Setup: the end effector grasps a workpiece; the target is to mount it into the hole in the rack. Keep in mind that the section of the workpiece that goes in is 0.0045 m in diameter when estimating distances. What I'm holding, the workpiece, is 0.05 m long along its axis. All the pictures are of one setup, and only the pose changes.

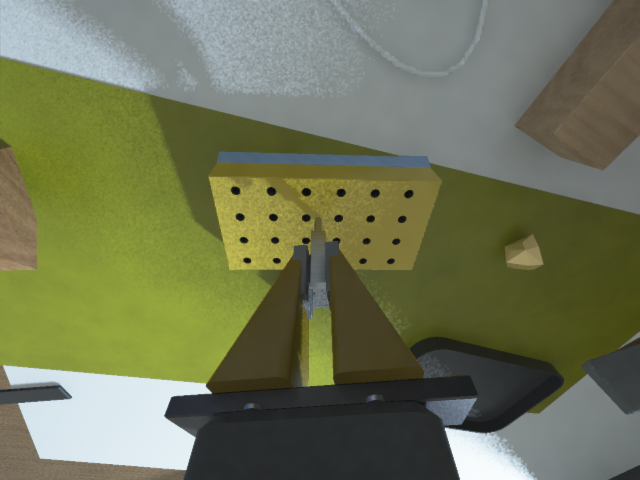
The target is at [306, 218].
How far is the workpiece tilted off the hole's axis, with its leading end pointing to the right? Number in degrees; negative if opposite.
2

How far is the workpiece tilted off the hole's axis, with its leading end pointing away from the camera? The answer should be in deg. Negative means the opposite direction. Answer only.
-3

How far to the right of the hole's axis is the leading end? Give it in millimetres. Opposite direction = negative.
7

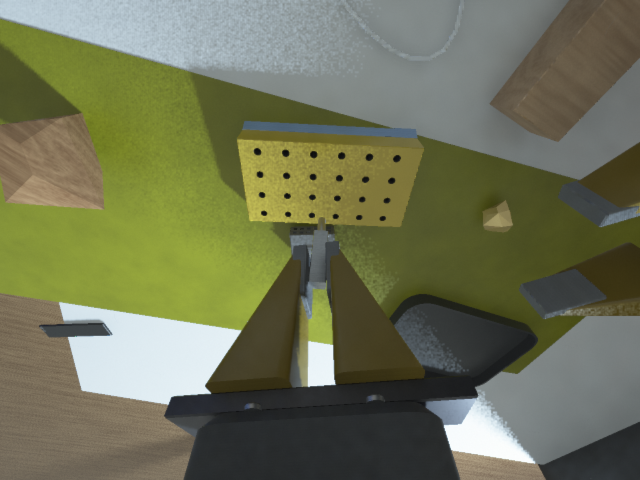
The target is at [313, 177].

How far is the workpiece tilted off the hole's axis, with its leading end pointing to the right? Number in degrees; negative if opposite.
2

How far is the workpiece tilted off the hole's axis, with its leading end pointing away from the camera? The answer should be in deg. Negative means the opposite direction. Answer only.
0

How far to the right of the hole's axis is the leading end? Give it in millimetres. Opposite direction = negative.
7

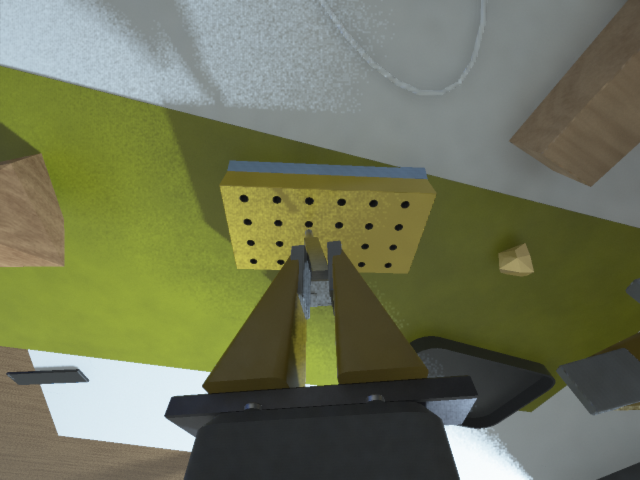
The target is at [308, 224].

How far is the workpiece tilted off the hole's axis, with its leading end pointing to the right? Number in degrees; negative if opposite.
-7

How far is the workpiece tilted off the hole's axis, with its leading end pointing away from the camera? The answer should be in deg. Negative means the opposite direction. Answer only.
16

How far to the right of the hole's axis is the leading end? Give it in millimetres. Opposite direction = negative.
0

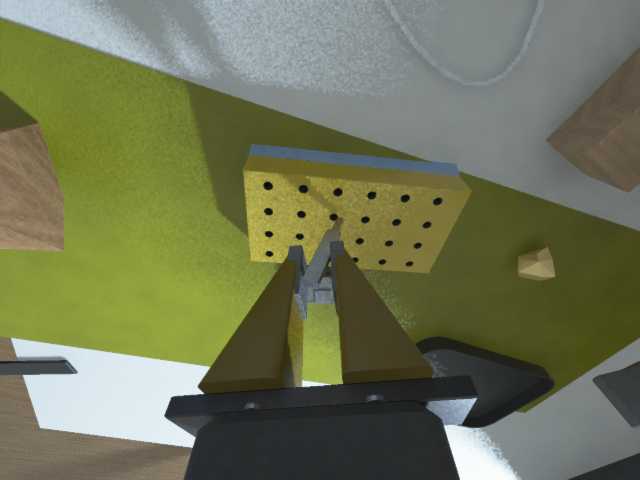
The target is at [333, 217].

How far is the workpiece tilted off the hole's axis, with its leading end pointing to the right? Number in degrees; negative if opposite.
19

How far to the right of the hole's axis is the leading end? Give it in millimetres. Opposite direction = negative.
4
